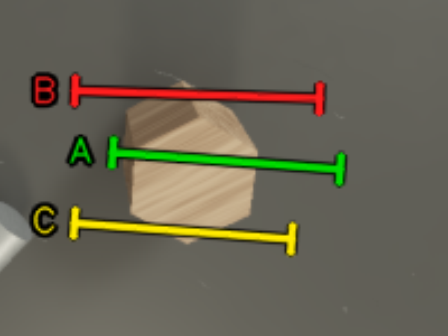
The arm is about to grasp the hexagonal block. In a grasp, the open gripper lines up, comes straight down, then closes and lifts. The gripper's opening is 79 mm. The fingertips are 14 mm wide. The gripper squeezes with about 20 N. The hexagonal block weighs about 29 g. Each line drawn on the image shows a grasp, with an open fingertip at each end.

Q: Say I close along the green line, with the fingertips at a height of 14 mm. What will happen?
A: It's held firmly, and lifts cleanly.
